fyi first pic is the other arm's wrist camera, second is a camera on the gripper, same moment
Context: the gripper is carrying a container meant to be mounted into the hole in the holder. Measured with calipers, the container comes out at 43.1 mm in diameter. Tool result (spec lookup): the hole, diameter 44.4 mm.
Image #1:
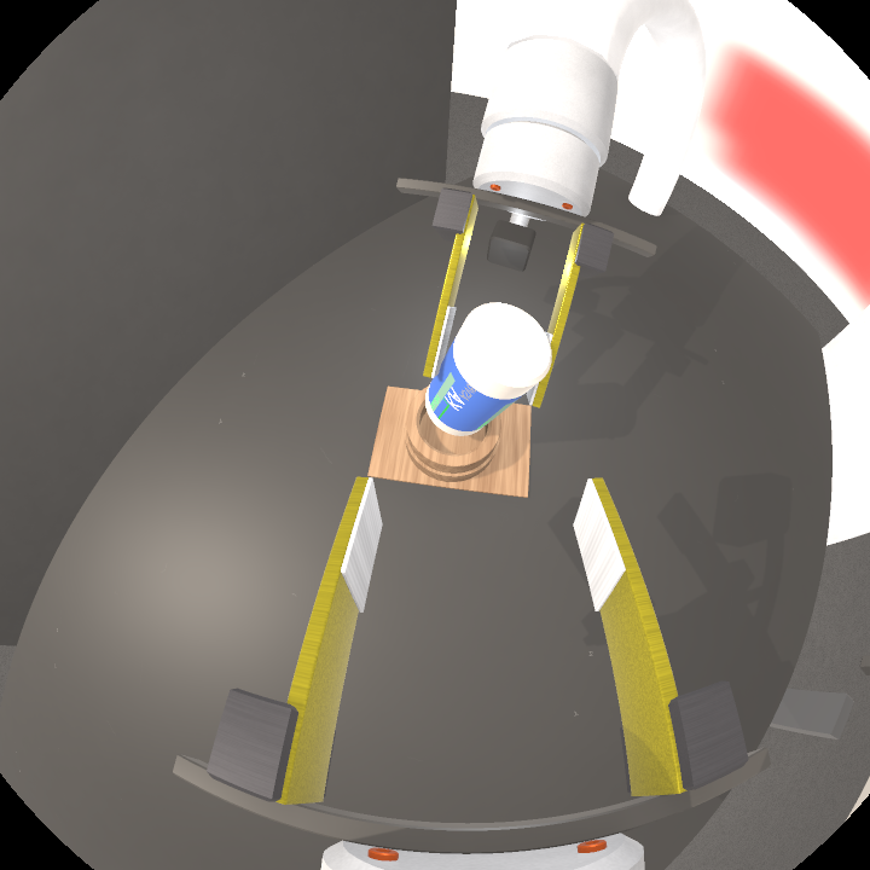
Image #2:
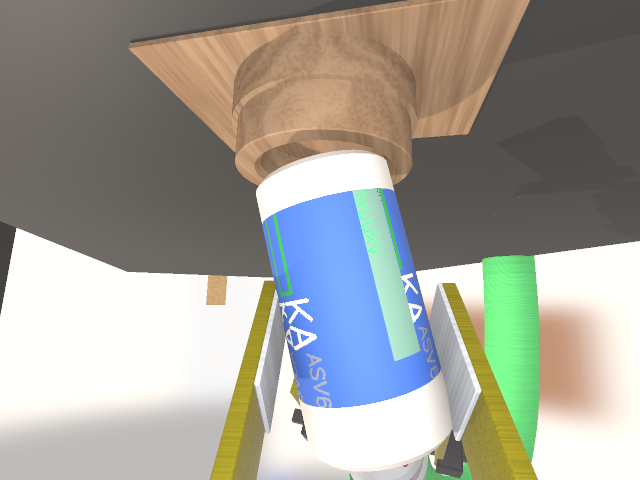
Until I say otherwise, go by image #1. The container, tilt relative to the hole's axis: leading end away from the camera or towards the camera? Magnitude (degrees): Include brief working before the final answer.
Leading end at (457, 404)
50 mm back along its center line: (486, 370)
If it were straight, that would be at (465, 357)
The difference has a component of 7.4 px towards the camera
At about 1.58 px/mm, that's 7.4 / 1.58 = 4.7 mm
Its tail end leans asin(4.7 / 50) = 5° that way, so its leading end points away from the camera
So: Away, 5°
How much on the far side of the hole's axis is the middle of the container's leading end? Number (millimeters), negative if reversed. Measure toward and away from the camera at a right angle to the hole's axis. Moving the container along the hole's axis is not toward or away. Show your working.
Image #1: leading end at (457, 404), hole at (454, 420)
Image #2: leading end at (320, 176), hole at (323, 172)
Let g be the gap along the axis, d the offset away from image #1's camera, and s the offset to the right in image #1
s ≈ 0.5 mm
In image #1 it looks 10.5 mm out along the axis: 0.44 g + 0.9 d = 10.5
In image #2 it looks 1.3 mm out along the axis: 0.93 g - 0.37 d - 0.06 s = 1.3
Solving: g = 5.1 mm, d = 9.2 mm
So: 9.2
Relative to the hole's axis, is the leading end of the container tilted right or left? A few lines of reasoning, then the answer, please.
Leading end at (457, 404)
50 mm back along its center line: (486, 370)
If it were straight, that would be at (465, 357)
The difference has a component of 22.4 px right
At about 1.97 px/mm, that's 22.4 / 1.97 = 11.4 mm
Its tail end leans asin(11.4 / 50) = 13° that way, so its leading end points left
So: Left
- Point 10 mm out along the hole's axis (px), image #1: (455, 413)
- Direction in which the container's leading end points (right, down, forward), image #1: [-0.25, 0.26, 0.93]
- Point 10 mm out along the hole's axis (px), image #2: (323, 199)
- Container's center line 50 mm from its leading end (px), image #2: (356, 329)
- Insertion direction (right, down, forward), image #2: [0.02, -0.98, 0.18]
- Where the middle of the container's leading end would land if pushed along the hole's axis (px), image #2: (320, 161)
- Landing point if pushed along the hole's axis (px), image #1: (457, 407)
